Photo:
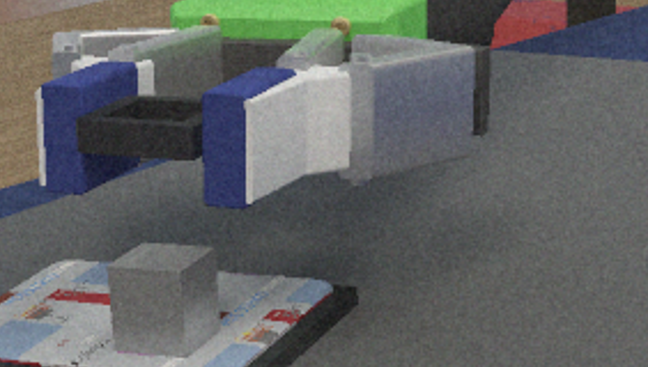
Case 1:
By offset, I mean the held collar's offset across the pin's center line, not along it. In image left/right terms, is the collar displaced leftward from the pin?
No

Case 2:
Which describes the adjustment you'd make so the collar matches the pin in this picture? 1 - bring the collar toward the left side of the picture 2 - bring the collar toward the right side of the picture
1

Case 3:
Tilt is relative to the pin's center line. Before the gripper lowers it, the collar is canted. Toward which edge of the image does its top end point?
Right

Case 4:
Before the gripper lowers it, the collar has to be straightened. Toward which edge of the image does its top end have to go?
Left

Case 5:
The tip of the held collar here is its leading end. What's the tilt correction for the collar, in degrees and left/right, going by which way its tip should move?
3° right
